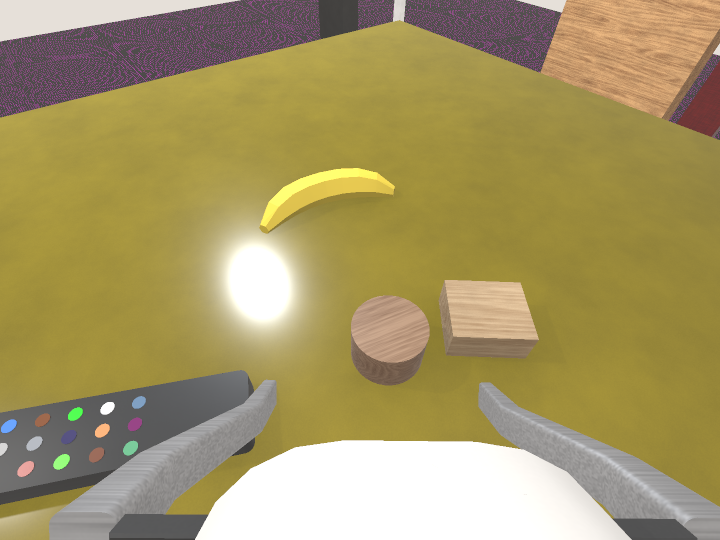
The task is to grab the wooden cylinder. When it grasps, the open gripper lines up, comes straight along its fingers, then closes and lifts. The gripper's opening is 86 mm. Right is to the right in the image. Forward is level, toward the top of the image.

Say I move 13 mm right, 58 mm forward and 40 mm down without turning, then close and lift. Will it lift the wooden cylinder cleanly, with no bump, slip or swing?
Yes.

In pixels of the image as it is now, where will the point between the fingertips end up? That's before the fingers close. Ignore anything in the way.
(392, 329)

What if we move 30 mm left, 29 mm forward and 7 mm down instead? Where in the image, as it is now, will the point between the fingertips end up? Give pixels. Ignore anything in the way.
(314, 341)

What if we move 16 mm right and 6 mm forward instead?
(414, 380)

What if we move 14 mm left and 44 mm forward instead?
(347, 308)

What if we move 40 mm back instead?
(381, 503)

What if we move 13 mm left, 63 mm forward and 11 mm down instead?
(350, 291)

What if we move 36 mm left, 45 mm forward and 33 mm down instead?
(309, 340)

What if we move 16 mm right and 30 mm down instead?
(407, 419)
